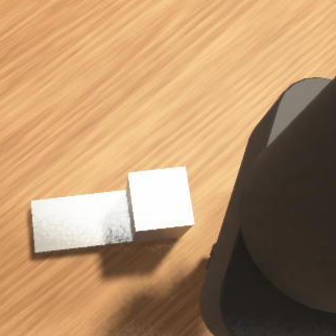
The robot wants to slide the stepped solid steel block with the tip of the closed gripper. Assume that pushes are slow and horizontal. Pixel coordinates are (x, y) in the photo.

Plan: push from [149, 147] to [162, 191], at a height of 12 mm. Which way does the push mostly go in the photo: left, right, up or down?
down

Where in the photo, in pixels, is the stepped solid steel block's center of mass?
[135, 211]

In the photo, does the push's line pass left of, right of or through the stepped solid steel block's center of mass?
Right of it

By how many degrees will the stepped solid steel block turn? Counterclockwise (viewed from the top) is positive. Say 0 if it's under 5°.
-22
